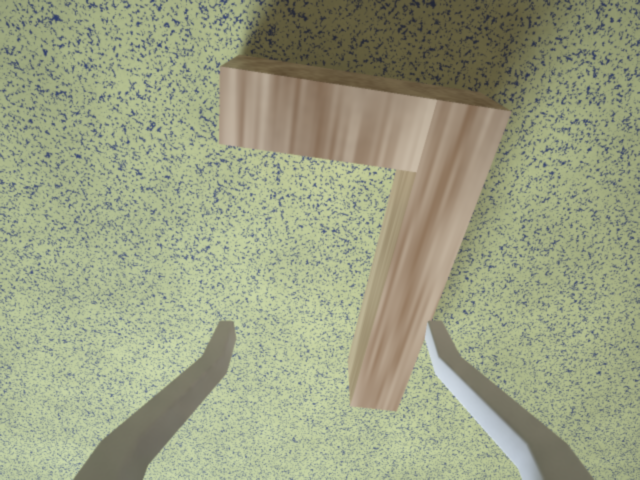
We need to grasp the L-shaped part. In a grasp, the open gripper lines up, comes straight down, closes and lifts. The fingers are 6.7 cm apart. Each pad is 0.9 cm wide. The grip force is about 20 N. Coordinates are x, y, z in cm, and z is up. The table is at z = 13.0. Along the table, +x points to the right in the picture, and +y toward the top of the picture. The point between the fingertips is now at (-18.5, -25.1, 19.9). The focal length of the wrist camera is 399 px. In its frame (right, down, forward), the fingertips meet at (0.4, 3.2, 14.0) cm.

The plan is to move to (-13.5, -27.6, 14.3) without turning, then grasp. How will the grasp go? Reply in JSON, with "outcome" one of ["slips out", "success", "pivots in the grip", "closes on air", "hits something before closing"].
{"outcome": "success"}

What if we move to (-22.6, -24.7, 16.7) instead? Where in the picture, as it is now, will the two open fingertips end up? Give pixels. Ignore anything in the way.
(153, 269) and (313, 268)

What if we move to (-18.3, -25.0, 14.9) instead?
(262, 251) and (408, 250)

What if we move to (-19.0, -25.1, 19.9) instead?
(223, 330) and (413, 330)

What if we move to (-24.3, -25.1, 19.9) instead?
(74, 328) and (262, 328)

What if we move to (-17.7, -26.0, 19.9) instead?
(261, 348) and (446, 348)

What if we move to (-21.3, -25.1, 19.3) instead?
(165, 317) and (347, 316)
